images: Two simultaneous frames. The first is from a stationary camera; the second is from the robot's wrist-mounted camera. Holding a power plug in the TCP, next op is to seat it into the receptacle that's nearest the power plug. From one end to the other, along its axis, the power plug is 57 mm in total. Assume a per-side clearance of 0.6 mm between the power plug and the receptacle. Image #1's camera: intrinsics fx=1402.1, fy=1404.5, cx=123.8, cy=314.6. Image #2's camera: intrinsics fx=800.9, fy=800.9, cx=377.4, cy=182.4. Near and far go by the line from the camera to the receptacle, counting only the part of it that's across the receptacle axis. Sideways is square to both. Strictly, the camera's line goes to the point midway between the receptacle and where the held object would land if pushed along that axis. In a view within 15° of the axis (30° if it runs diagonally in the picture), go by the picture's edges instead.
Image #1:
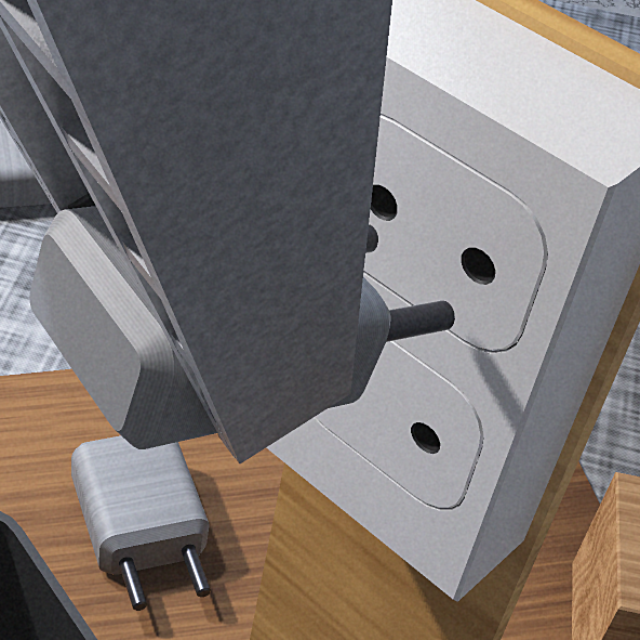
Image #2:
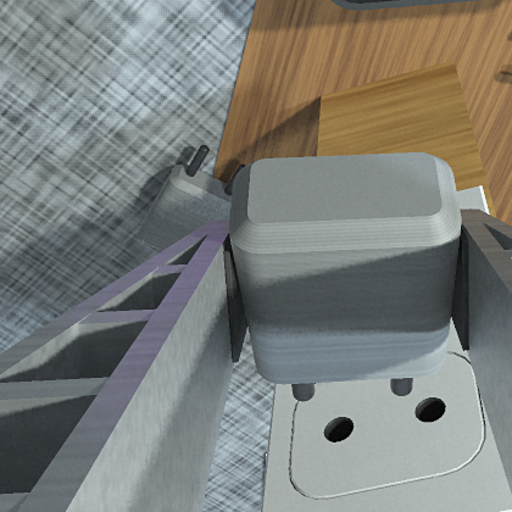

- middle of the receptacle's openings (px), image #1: [428, 233]
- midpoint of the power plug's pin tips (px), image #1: [407, 275]
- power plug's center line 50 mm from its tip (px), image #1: [124, 323]
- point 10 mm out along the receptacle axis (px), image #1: [387, 262]
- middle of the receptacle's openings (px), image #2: [384, 419]
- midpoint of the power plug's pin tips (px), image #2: [352, 390]
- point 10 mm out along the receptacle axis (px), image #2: [370, 385]
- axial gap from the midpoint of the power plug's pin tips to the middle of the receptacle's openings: 10 mm
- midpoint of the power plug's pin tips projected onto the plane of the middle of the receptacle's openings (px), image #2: [366, 422]
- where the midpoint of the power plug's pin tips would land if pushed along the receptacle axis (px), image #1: [447, 246]
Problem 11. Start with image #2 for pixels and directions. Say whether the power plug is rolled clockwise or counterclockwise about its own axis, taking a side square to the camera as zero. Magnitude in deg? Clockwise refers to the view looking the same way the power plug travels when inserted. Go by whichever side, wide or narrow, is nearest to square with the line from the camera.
0.0°
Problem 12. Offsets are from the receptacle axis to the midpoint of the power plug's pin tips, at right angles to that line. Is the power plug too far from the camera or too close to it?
Too far from the camera, by 1 mm.
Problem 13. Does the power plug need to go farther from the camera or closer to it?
Closer to the camera, by 1 mm.
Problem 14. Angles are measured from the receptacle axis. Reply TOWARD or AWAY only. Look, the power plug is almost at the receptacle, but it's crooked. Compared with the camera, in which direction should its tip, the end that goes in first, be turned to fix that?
TOWARD
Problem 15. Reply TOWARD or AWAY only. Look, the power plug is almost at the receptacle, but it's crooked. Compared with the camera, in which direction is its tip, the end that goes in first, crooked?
AWAY
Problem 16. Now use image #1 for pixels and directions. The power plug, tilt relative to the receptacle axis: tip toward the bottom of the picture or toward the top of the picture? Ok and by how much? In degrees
down, 19.5°
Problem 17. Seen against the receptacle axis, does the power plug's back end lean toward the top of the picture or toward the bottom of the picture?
up
